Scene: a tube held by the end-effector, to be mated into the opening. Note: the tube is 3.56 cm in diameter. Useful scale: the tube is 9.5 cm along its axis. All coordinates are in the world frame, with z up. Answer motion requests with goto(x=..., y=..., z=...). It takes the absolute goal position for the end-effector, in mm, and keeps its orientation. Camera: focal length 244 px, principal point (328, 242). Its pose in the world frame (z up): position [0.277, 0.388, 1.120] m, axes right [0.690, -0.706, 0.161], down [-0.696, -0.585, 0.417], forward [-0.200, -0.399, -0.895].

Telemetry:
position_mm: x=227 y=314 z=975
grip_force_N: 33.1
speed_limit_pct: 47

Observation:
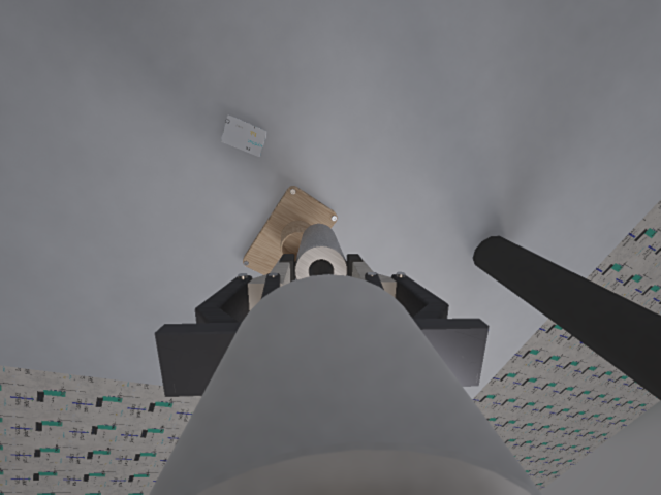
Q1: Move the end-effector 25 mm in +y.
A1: goto(x=227, y=339, z=975)
